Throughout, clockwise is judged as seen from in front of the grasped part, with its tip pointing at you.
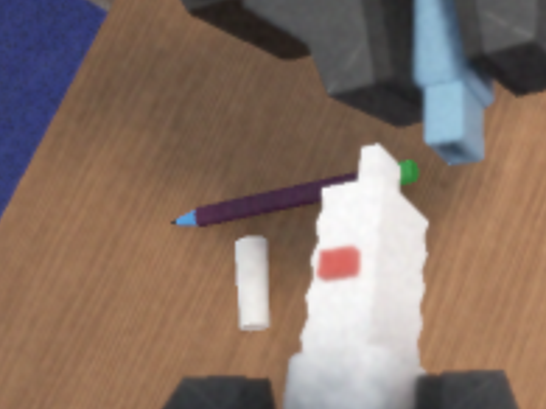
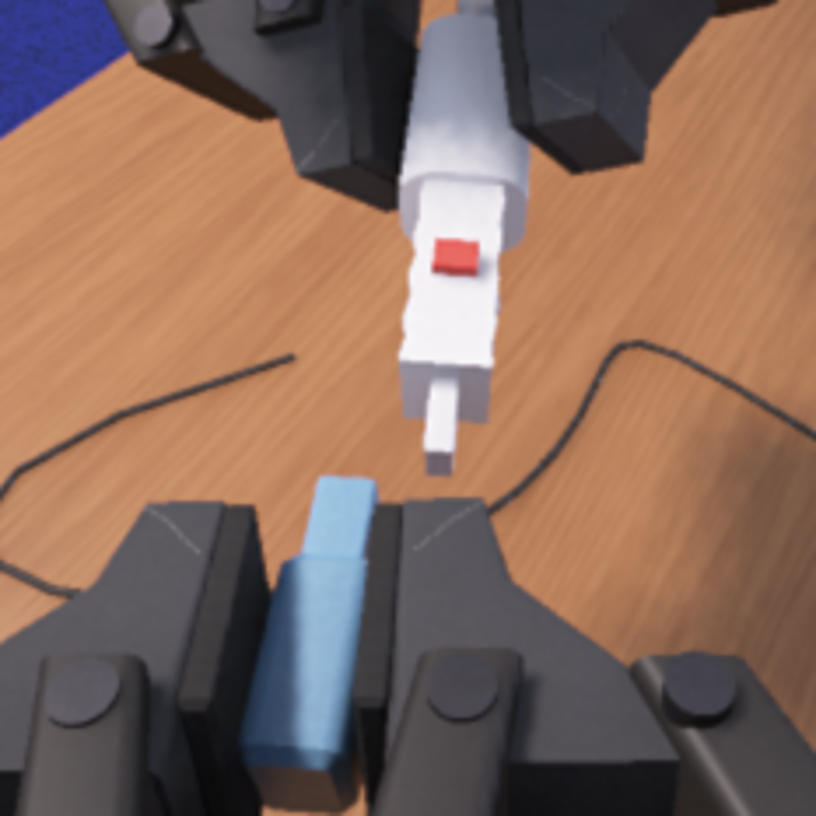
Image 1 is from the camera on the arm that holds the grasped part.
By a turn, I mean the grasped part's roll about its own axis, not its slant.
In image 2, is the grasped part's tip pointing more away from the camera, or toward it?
toward
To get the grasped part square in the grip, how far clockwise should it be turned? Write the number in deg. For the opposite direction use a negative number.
-22
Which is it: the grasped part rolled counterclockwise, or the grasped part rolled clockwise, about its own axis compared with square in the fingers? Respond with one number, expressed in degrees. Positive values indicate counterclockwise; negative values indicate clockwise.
-22
